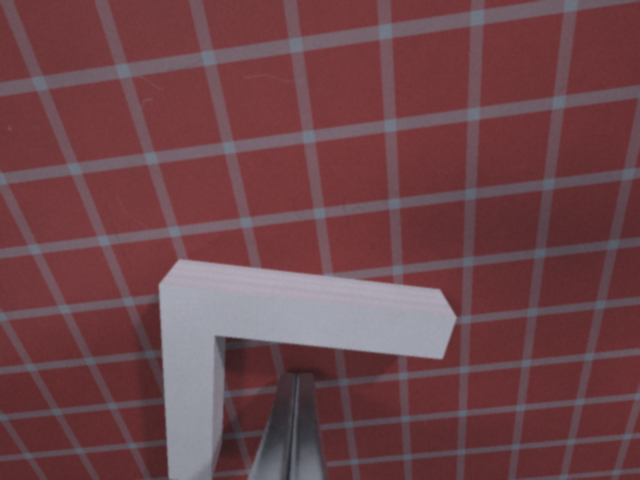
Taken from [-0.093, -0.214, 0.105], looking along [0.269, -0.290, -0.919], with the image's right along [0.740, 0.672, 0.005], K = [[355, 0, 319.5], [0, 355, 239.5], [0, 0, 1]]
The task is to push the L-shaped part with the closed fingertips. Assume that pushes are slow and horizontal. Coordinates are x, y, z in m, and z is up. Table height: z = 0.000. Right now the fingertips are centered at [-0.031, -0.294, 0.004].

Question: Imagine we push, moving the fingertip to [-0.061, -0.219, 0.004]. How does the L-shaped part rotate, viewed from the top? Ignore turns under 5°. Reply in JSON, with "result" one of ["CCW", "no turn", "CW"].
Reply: {"result": "CCW"}
